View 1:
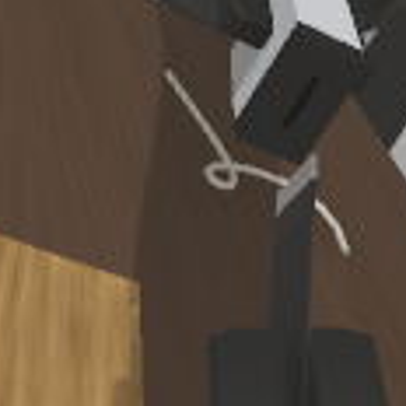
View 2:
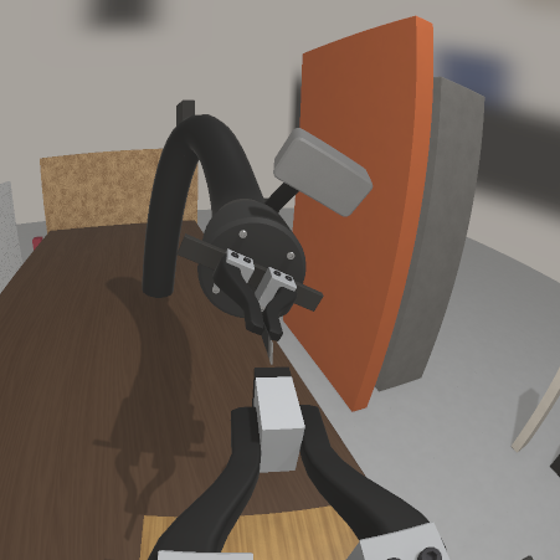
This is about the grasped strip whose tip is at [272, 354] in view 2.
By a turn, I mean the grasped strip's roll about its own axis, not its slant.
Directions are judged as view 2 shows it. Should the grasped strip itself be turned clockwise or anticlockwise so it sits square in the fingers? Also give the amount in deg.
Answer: 23.5° clockwise

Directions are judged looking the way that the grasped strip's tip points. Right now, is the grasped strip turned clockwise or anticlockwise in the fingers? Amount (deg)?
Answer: 23.5° clockwise

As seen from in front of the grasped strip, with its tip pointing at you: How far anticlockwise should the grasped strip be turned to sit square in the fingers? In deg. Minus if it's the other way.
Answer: -23.5

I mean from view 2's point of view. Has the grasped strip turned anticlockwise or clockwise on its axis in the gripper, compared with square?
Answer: Anticlockwise

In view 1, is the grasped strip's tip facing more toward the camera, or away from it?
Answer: Away
